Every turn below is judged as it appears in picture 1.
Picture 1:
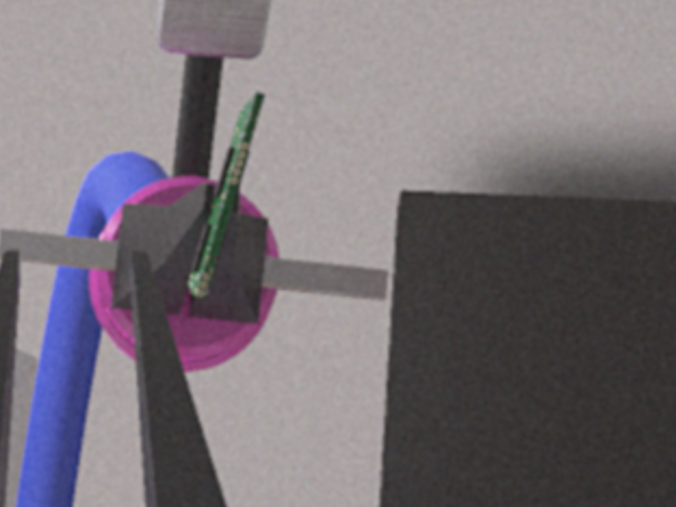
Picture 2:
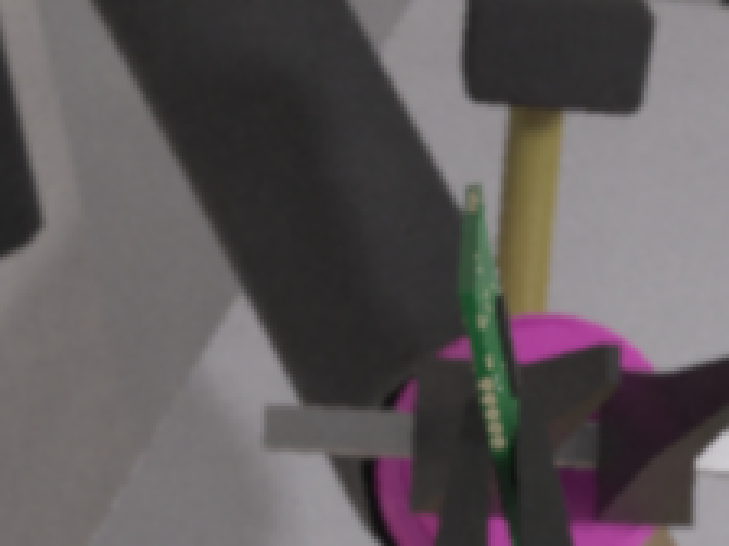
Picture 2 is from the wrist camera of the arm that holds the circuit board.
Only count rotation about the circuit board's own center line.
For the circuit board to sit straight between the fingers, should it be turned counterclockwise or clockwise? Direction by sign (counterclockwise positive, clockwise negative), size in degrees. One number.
+10

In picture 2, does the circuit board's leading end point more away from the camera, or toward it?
Away

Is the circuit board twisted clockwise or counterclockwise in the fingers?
Clockwise
